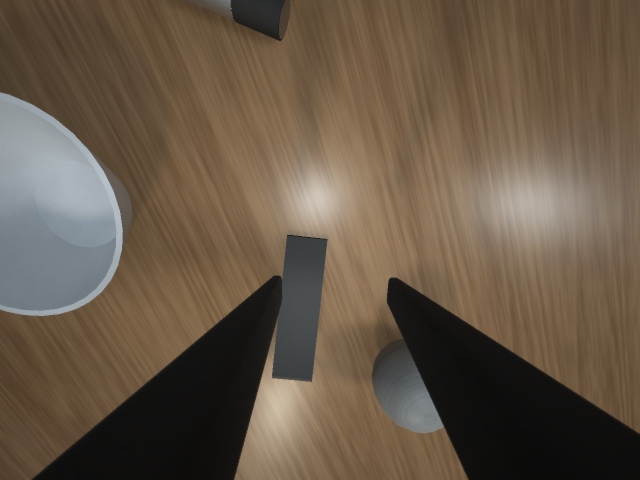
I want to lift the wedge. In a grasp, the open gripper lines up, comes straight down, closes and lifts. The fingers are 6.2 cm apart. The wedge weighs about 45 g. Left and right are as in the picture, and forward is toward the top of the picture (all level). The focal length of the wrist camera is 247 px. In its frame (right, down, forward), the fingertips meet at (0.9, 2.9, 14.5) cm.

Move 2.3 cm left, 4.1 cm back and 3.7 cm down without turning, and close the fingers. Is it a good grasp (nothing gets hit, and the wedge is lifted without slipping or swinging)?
Yes.

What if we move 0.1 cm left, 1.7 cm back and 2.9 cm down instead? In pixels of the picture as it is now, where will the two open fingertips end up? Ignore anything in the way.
(286, 293) and (373, 294)

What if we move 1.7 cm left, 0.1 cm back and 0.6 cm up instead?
(250, 293) and (360, 295)

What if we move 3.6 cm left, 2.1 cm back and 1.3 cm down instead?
(231, 309) and (325, 310)

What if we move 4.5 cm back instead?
(284, 354) and (382, 355)

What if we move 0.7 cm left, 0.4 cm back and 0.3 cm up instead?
(269, 296) and (375, 298)

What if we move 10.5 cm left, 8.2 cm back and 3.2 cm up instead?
(85, 452) and (199, 454)

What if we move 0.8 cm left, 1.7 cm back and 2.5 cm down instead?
(276, 295) and (364, 296)
